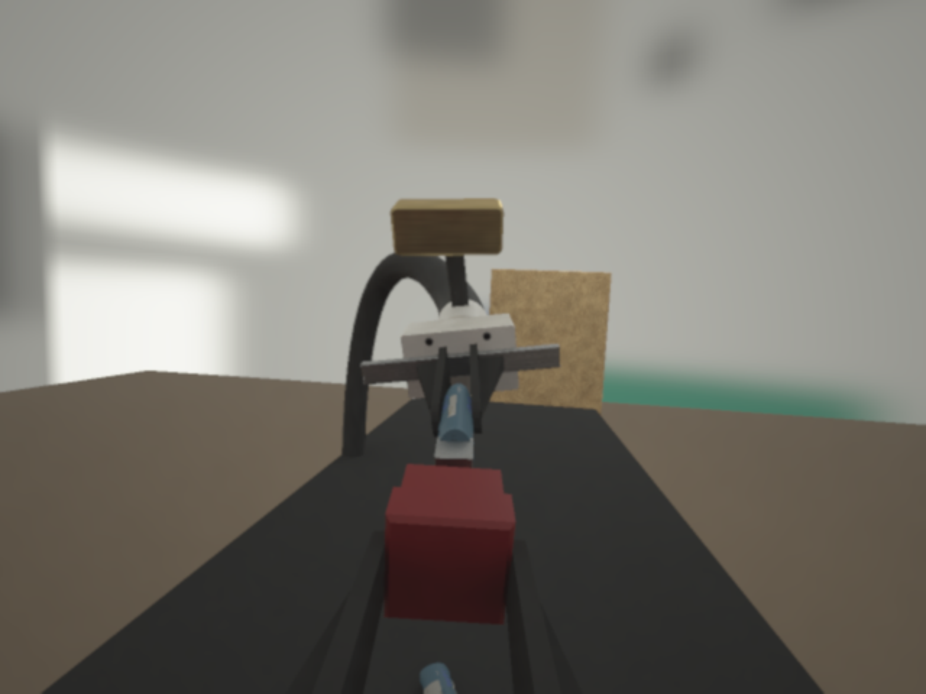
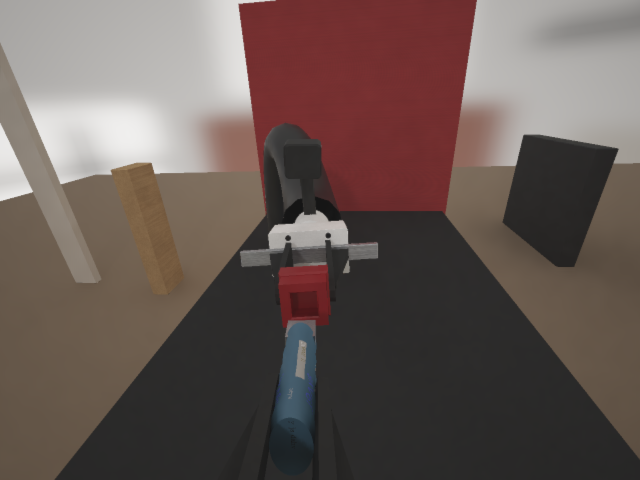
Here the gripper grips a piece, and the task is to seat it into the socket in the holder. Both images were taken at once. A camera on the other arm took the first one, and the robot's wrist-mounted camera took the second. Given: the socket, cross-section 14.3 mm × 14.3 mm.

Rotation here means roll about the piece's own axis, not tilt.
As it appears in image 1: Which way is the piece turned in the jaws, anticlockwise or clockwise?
Clockwise
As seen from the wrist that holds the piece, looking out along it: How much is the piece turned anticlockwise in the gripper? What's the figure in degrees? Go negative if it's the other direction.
7
